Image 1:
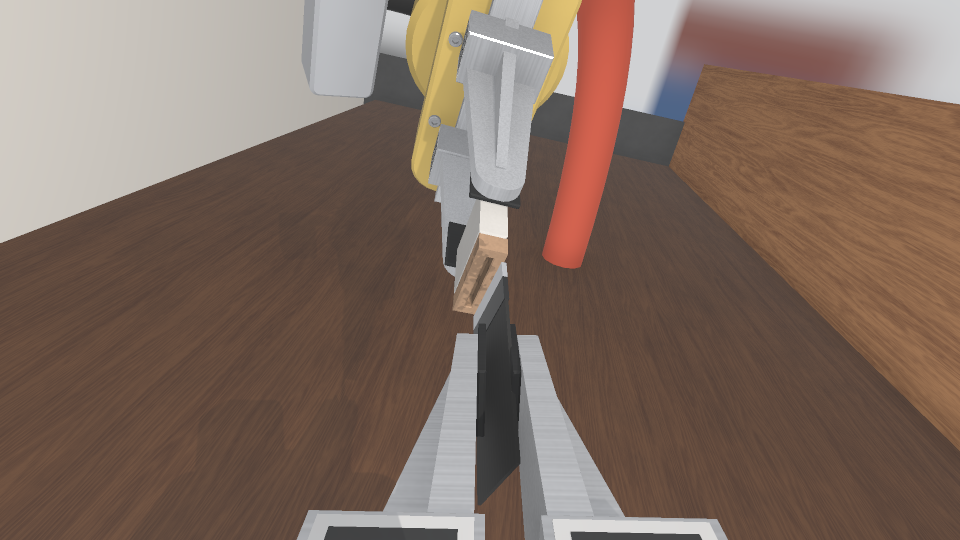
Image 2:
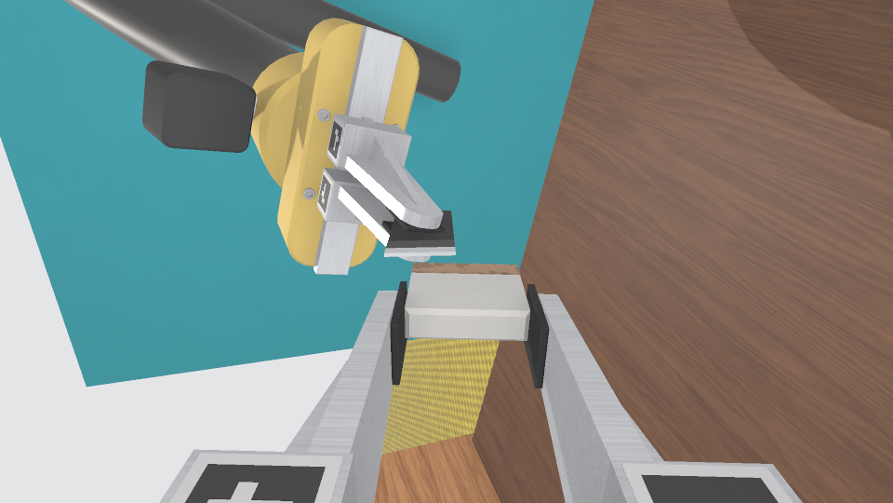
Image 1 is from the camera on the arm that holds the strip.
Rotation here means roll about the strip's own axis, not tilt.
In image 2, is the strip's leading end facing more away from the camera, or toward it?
Toward

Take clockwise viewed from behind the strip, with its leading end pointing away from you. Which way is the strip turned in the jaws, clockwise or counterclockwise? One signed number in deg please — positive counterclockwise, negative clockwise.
-17

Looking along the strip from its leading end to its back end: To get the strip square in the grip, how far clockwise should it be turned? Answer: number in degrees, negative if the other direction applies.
17
